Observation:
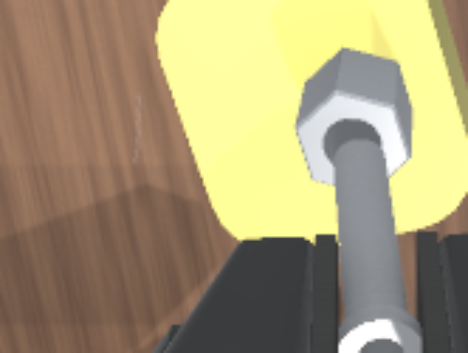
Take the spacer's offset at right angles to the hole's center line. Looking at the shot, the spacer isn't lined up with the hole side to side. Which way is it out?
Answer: Right
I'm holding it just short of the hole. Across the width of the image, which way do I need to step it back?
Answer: To the left.
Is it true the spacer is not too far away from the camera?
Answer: Yes
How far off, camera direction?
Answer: 4.7 mm too close to the camera.
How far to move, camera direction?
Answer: 4.7 mm away from the camera.
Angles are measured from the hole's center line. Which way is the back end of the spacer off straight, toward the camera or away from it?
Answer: Away from the camera, by 3°.
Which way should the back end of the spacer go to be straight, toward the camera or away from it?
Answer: Toward the camera, by 3°.
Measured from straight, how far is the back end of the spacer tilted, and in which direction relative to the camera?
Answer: 3°, away from the camera
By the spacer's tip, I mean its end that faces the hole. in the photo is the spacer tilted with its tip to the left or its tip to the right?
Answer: left
